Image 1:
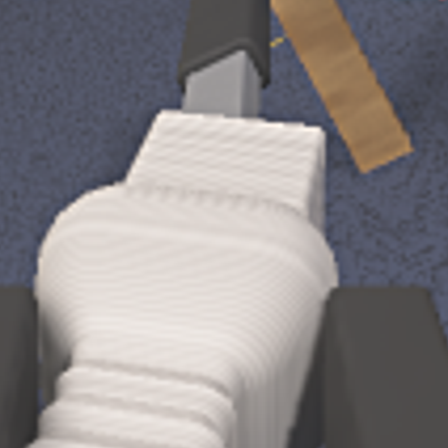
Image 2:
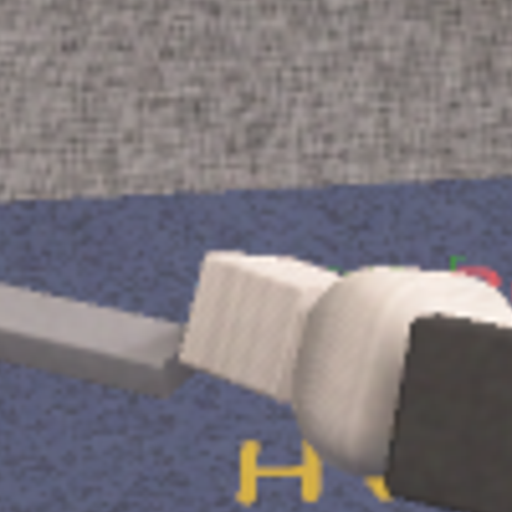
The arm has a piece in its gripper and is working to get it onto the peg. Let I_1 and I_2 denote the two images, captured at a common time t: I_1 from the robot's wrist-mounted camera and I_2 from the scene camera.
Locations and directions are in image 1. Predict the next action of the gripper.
Tilt the piece's back end 9° right and 6° to the near side, pivoting on its leading end. Twist it 28° counterclockwise, as seen from its back end. Shift the piece 2.6 mm left and 6.9 mm to the far side. Then slide it straight on.
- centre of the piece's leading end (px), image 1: (240, 174)
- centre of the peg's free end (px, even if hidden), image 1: (210, 218)
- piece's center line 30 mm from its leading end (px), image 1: (168, 386)
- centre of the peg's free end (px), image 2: (183, 364)
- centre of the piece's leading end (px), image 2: (236, 310)
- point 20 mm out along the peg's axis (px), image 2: (347, 402)
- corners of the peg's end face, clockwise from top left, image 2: (161, 365), (201, 327), (204, 364), (164, 402)
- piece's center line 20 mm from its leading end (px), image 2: (382, 364)
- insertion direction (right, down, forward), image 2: [-0.85, -0.20, 0.49]
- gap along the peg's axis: 3.6 mm
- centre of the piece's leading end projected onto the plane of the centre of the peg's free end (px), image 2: (207, 303)
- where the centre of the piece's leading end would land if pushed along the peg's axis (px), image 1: (241, 157)

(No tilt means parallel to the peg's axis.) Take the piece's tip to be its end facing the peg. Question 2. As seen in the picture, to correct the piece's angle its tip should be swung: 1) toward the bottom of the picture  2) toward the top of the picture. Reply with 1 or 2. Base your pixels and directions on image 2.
1

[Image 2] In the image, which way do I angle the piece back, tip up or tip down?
Tip down
